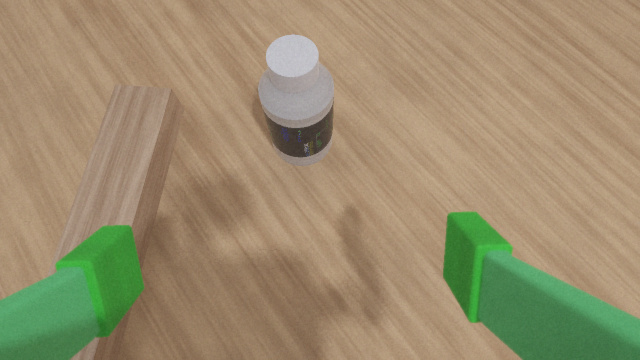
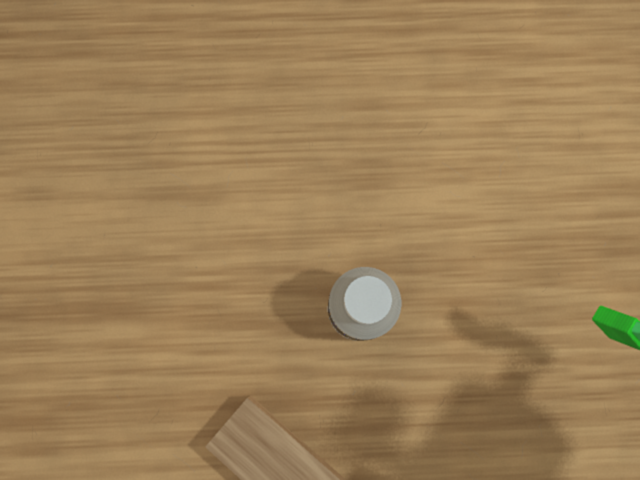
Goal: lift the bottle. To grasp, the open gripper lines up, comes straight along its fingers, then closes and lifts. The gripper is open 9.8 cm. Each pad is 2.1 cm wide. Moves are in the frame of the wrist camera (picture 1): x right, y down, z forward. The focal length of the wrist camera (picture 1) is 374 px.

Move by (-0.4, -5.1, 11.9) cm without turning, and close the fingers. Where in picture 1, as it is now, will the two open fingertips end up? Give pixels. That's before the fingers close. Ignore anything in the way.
(222, 139) and (375, 133)

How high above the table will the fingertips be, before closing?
4.1 cm

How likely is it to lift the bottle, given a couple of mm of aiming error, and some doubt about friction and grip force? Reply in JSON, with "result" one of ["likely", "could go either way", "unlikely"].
{"result": "could go either way"}

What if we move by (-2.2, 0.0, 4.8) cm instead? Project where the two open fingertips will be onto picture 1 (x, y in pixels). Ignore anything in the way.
(142, 235) and (360, 227)

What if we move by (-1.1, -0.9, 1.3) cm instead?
(126, 224) and (401, 214)
